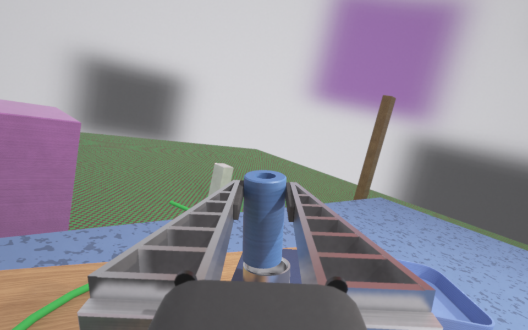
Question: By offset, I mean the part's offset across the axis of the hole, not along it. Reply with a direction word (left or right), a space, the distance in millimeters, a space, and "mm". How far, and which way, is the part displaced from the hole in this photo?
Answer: left 3 mm

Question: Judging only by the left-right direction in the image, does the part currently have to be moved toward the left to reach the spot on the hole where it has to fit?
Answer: No

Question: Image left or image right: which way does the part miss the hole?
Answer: Image left

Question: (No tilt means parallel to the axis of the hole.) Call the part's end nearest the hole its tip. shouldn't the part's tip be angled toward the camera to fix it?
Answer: yes

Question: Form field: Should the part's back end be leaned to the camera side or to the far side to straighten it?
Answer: The back end should be leaned 6° to the far side.

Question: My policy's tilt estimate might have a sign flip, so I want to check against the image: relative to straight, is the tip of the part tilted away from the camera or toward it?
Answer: The tip is tilted away from the camera.
